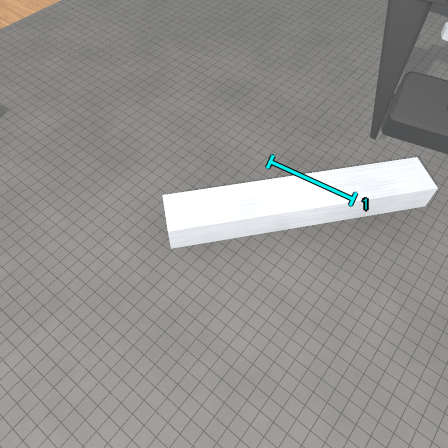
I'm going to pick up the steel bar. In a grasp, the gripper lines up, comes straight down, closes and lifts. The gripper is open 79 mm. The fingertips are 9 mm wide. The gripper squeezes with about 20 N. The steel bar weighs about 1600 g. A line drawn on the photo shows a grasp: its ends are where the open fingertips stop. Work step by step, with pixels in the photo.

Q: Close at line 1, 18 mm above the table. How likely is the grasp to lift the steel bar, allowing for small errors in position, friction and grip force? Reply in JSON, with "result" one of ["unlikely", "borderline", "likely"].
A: Open fingertips: (270, 161) and (353, 199)
Way in: a finger hits the steel bar at (358, 191).
Answer: {"result": "unlikely"}
